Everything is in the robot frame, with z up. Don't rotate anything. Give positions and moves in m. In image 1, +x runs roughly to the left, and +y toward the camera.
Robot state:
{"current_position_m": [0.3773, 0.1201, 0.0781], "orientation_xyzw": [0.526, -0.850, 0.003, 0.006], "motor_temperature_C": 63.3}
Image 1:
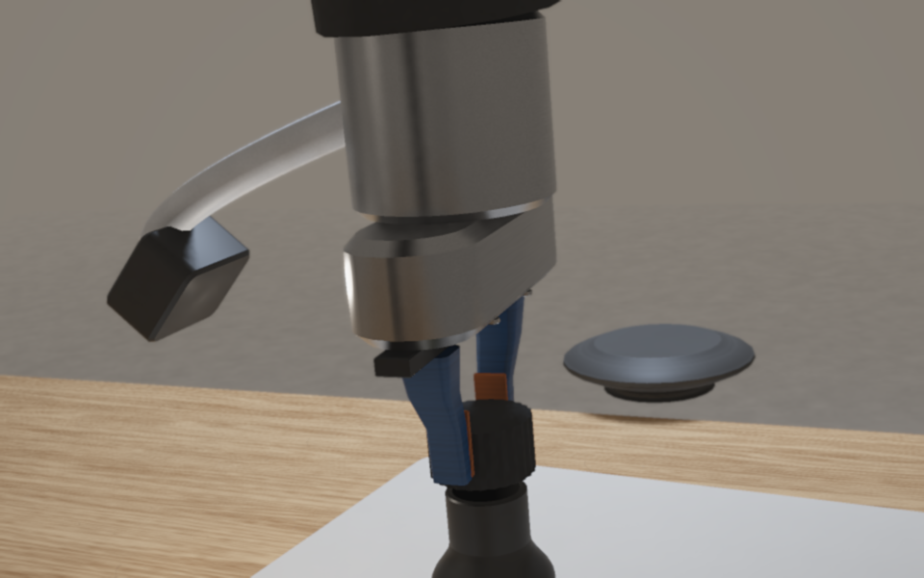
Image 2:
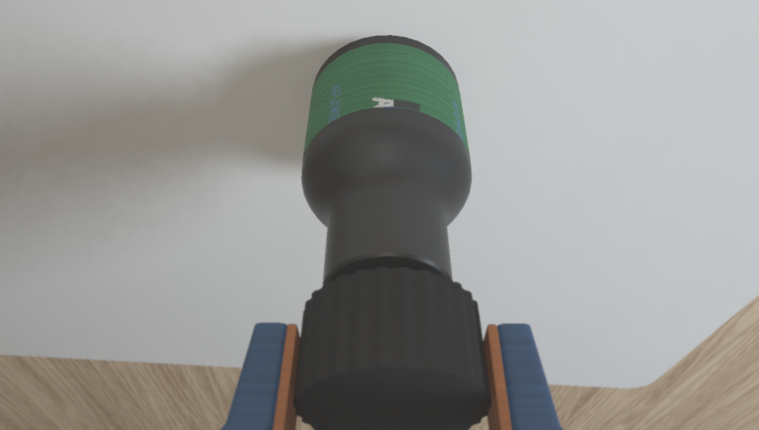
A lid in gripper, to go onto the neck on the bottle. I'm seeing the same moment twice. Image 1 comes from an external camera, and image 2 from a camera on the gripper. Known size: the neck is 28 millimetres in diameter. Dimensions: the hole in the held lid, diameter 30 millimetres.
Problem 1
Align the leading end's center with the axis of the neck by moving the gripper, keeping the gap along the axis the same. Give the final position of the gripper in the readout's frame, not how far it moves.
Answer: [0.3769, 0.1210, 0.0781]
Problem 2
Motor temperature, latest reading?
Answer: 63.3 C
